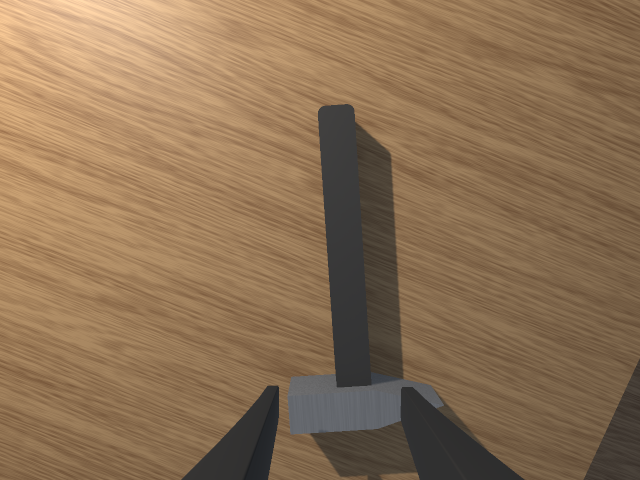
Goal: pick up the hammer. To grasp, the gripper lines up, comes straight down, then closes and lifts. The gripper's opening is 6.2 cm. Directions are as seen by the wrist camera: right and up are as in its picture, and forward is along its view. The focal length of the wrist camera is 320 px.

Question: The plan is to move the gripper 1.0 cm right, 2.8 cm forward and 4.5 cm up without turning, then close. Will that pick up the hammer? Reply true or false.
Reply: true

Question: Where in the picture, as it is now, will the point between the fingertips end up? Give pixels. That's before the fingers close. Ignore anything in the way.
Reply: (354, 302)
